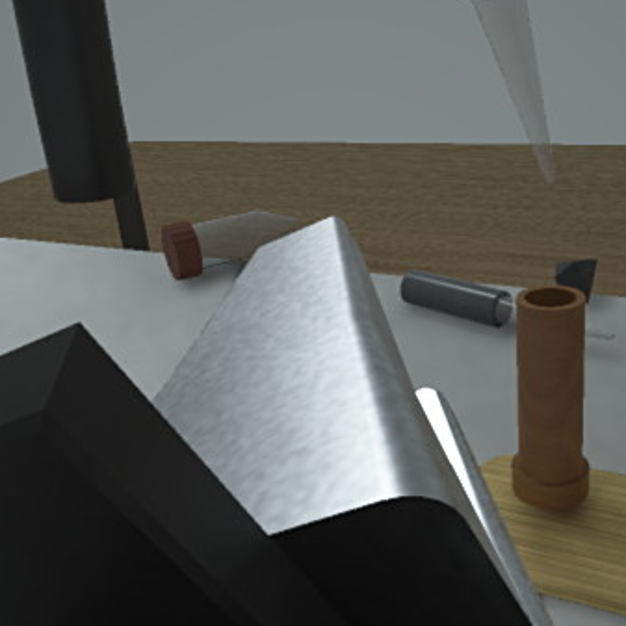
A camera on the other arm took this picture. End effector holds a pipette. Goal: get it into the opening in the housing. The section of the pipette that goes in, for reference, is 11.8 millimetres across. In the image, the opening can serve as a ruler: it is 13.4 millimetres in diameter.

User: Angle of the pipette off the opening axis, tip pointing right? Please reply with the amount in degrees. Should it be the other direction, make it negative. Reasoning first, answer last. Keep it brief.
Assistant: Tip at [551, 180]
30 mm back along its center line: [519, 68]
If it were straight, that would be at [551, 54]
The difference has a component of 31.8 px left
At about 4.48 px/mm, that's 31.8 / 4.48 = 7.1 mm
Its rear end leans asin(7.1 / 30) = 14° that way, so its tip points right
=> 14
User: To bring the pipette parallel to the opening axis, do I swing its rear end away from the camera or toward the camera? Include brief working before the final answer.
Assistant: If it were straight, the pipette would be seen about 76° from end-on
It's seen about 62° from end-on
Its rear end leans 76 - 62 = 14° toward the camera, so its tip points away from the camera
=> away
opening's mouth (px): [550, 297]
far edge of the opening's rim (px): [550, 287]
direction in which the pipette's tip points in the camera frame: [0.38, 0.77, 0.52]
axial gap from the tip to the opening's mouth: 31.0 mm
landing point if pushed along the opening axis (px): [551, 297]
